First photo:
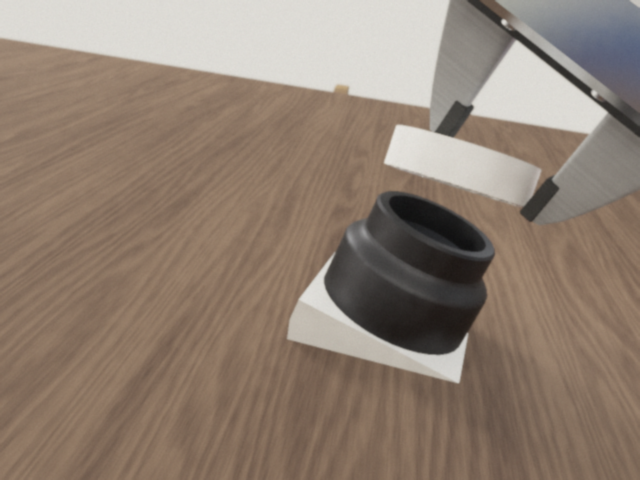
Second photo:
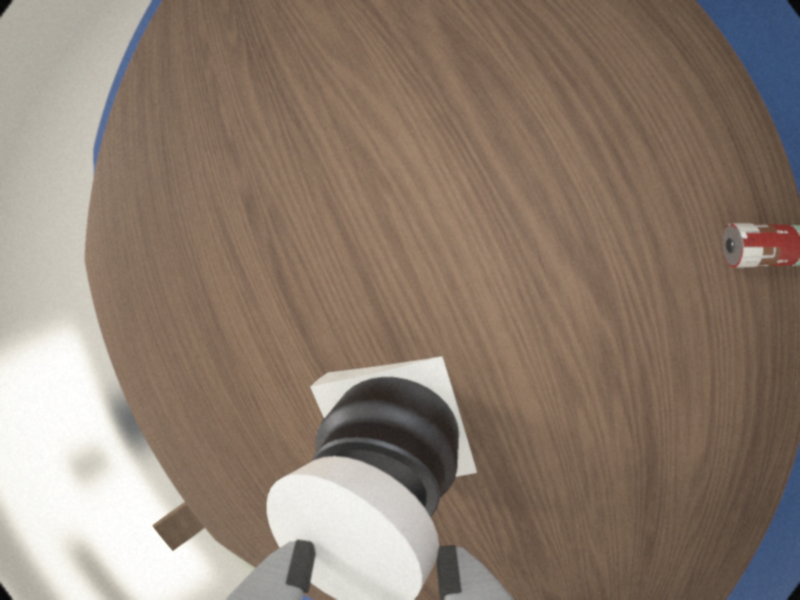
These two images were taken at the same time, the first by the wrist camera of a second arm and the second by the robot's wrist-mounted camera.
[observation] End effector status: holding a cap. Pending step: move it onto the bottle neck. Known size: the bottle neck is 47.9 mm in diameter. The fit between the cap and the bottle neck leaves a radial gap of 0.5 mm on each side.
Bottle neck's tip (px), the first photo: (437, 222)
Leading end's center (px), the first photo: (454, 186)
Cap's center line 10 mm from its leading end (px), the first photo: (463, 159)
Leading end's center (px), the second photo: (358, 527)
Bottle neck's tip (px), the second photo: (371, 492)
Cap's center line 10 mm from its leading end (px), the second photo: (341, 544)
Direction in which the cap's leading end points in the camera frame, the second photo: [0.41, 0.04, 0.91]
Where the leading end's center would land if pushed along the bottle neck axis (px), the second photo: (371, 495)
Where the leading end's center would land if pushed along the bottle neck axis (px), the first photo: (435, 223)
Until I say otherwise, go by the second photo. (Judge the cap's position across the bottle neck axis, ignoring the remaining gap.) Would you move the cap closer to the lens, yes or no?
Yes
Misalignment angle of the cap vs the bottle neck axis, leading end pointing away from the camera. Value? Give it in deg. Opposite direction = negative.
8
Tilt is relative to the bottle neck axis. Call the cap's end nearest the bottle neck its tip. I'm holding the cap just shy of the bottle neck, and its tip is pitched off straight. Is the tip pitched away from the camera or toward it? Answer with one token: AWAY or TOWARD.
AWAY
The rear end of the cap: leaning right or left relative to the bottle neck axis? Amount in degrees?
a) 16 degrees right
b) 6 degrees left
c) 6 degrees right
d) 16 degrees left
d
